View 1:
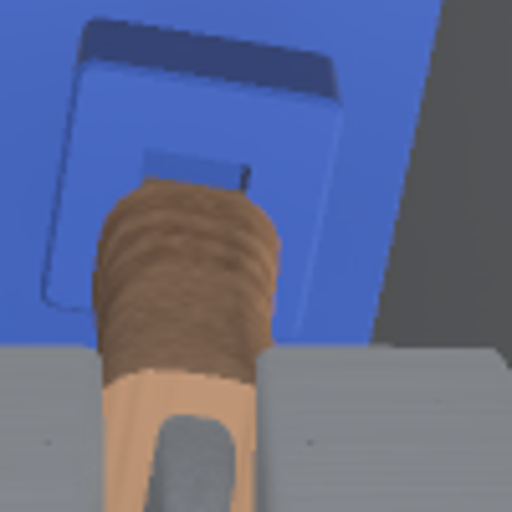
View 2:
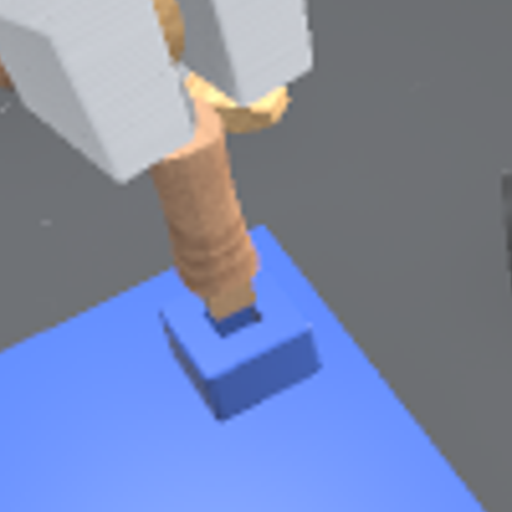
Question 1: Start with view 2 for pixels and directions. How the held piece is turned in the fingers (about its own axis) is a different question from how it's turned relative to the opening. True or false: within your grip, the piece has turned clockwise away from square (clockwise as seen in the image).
True
